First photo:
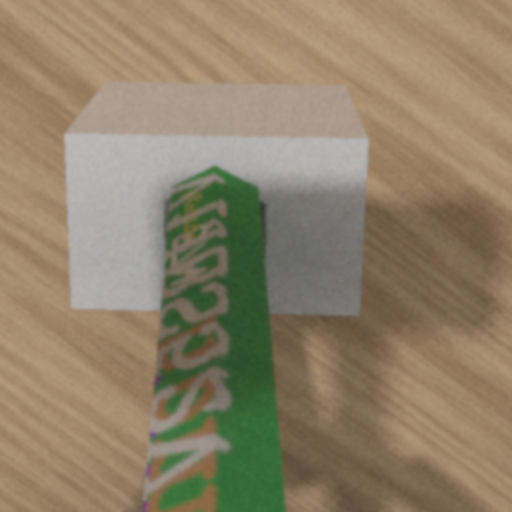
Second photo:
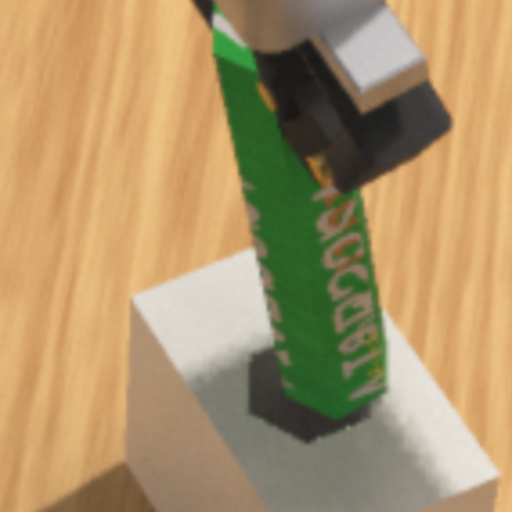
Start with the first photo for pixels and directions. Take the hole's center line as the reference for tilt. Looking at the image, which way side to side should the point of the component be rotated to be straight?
Right
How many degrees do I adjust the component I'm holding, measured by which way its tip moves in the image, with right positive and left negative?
4.1°
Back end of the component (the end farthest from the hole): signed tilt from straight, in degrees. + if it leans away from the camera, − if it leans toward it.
11.0°
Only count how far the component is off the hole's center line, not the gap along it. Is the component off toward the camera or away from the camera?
toward the camera
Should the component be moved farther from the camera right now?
Yes
